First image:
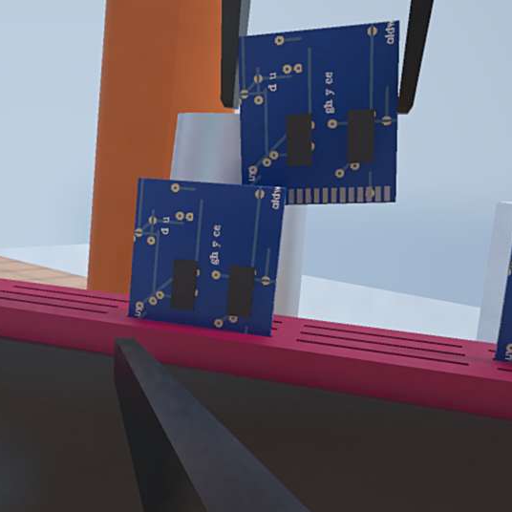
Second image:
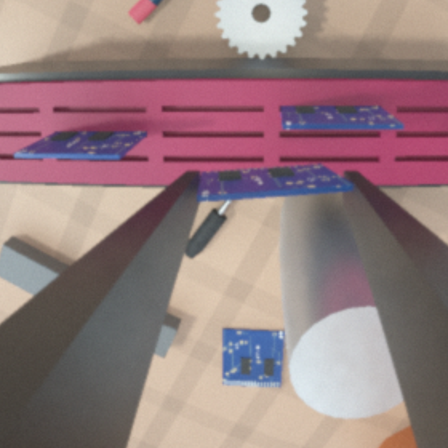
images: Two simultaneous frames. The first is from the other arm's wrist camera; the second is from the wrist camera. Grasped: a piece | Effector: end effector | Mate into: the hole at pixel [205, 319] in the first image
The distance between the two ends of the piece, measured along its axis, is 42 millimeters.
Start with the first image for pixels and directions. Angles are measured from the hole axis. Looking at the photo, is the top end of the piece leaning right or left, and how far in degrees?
Left, 7°

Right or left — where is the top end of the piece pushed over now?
It is pushed over to the left.

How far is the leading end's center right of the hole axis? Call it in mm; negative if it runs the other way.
25

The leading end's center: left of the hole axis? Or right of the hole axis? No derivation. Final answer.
right

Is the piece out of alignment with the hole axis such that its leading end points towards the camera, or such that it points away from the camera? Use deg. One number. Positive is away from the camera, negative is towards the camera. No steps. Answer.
6

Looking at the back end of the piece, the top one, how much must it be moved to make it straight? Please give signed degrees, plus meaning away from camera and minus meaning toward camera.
+6°

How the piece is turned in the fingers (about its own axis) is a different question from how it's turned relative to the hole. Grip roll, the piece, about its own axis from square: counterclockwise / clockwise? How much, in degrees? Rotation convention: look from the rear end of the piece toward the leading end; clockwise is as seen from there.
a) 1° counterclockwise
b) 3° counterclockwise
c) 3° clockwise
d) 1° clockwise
b

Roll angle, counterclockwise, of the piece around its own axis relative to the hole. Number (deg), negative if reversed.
3
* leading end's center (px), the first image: (316, 204)
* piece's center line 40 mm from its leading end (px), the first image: (316, 37)
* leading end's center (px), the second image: (261, 170)
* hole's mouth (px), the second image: (330, 134)
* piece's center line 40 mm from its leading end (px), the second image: (275, 192)
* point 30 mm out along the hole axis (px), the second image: (340, 153)
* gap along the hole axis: 32 mm
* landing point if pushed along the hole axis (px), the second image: (263, 147)
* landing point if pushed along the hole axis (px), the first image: (302, 328)
